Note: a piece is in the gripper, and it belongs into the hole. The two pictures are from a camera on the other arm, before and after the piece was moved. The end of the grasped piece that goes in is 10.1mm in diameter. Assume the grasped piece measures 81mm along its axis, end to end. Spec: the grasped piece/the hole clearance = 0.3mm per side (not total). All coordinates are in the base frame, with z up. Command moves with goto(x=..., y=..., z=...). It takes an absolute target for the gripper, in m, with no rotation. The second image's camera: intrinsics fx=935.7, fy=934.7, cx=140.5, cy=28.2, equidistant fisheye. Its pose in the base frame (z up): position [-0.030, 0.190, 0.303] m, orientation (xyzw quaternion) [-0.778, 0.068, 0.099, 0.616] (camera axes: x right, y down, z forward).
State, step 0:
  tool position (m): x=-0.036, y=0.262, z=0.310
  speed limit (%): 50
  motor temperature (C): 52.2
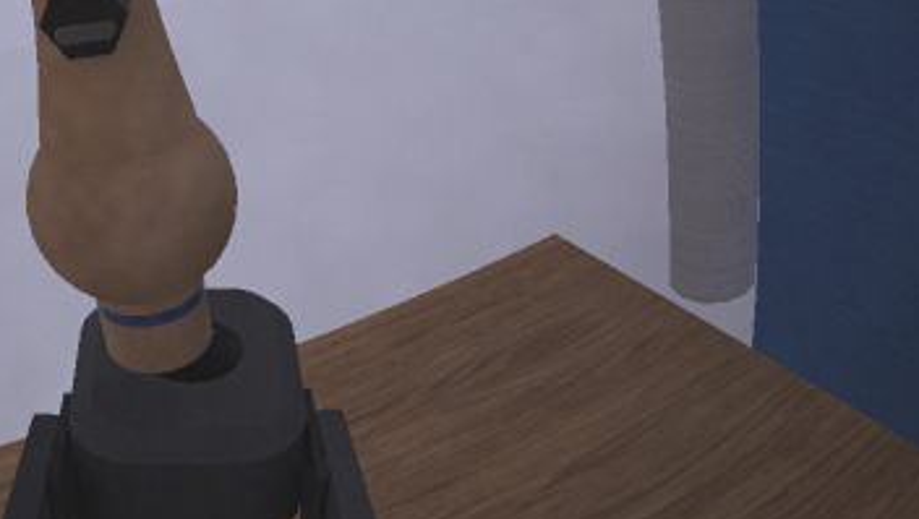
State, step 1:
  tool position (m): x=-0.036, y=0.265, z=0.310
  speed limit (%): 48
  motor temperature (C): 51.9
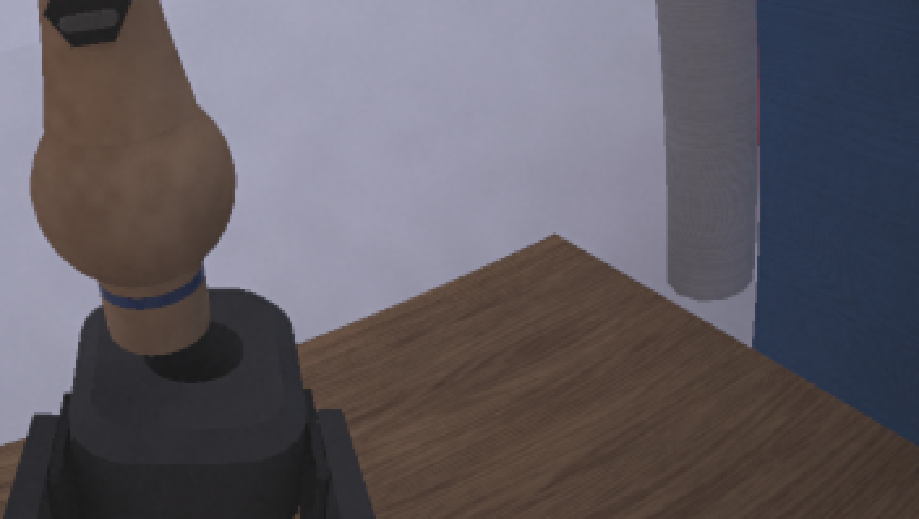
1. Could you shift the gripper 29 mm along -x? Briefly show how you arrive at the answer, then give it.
Now at x=-0.036, y=0.265, z=0.310
Move by x=-0.029, y=0.000, z=0.000
x: -0.036 - 0.029 = -0.065
y: 0.265 + 0.000 = 0.265
z: 0.310 + 0.000 = 0.310
Answer: goto(x=-0.065, y=0.265, z=0.310)
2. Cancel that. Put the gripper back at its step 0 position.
goto(x=-0.036, y=0.262, z=0.310)
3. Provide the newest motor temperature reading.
51.9 C
